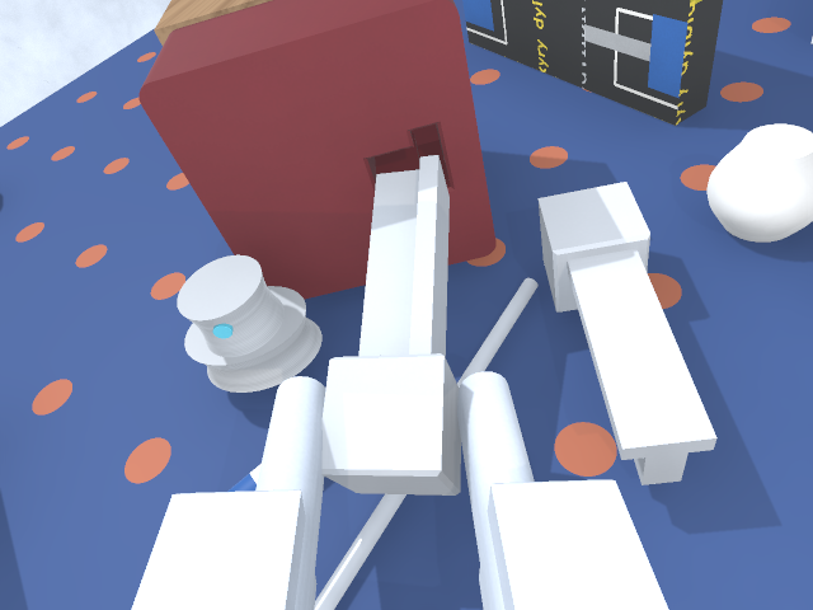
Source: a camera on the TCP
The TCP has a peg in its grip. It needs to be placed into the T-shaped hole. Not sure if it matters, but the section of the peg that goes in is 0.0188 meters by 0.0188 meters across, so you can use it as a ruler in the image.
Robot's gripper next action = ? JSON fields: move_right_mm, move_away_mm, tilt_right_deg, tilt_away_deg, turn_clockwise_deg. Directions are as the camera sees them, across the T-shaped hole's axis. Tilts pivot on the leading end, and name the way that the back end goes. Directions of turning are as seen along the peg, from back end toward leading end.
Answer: {"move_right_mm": -0.4, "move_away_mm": -2.3, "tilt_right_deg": 10, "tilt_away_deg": -16, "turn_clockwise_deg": 0}
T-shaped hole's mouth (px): (408, 167)
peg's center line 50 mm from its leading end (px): (401, 340)
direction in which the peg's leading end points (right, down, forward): [0.05, -0.89, 0.45]
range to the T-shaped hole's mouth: 16.9 cm
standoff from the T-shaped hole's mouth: 3.2 mm
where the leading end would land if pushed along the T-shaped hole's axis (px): (411, 174)
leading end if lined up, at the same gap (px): (409, 174)
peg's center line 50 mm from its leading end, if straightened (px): (432, 304)
